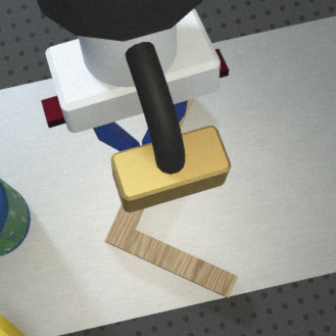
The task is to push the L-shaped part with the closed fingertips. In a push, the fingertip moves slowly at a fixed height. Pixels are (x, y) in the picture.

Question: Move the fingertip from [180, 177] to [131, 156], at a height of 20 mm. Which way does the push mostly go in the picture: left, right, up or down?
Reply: left

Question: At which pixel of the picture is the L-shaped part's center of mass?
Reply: [162, 202]

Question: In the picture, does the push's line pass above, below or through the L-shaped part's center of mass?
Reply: Above it

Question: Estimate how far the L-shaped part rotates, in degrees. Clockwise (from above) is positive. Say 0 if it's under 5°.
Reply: -21
